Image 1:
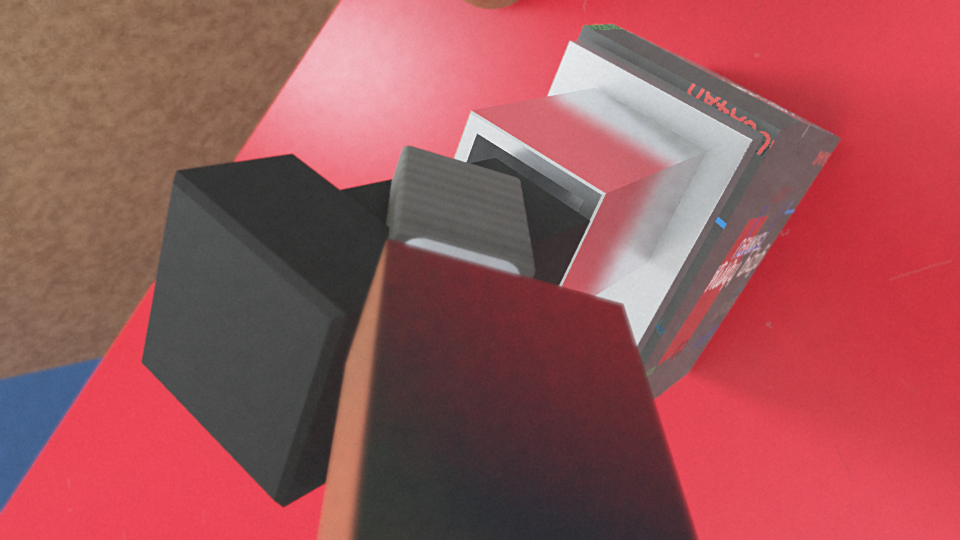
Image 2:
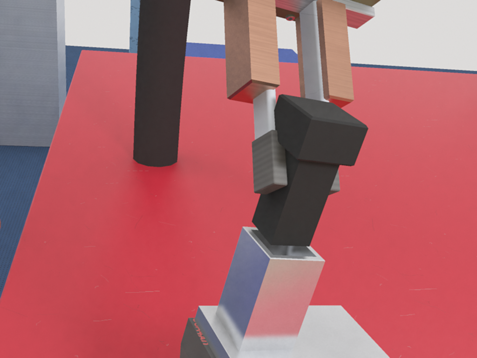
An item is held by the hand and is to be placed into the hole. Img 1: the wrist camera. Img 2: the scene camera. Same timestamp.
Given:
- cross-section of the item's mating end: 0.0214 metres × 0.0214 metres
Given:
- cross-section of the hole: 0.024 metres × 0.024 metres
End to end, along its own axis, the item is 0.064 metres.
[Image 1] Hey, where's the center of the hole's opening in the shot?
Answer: (505, 222)

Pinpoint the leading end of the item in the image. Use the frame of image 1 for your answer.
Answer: (519, 239)

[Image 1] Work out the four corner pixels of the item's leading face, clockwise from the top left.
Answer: (495, 157), (590, 220), (542, 319), (456, 255)

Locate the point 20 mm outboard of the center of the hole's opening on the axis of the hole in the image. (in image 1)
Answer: (439, 248)

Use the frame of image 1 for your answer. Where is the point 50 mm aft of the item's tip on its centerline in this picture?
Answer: (310, 313)

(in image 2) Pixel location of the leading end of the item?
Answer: (280, 233)

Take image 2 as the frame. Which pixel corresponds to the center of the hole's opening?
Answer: (283, 243)

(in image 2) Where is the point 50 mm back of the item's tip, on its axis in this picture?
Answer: (313, 137)

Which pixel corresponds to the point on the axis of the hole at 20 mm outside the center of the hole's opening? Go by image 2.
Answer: (296, 205)

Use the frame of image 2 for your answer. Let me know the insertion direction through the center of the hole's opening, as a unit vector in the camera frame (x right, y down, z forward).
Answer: [-0.27, 0.91, 0.32]

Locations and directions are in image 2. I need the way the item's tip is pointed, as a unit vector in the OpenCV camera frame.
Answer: [-0.28, 0.89, 0.36]

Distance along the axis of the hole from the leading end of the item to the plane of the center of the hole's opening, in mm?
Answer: 2.2 mm

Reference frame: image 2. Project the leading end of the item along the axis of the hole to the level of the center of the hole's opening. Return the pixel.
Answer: (278, 238)

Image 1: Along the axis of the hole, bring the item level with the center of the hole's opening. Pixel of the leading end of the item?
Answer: (525, 236)

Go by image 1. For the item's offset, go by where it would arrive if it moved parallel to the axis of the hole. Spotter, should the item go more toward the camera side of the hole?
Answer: No

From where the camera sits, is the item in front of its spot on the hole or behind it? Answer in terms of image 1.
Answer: in front

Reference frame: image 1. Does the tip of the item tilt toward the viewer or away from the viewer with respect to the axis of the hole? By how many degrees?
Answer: toward, 1 degree

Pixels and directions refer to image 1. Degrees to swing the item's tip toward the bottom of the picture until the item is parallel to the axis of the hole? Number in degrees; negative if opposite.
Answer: -2

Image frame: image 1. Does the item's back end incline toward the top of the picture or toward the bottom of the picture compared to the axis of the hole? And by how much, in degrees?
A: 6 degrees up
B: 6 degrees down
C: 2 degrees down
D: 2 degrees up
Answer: D

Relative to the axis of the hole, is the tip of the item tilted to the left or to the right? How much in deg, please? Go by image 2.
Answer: left, 1 degree

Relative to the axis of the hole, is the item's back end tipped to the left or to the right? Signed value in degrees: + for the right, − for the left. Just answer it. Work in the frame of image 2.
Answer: 1
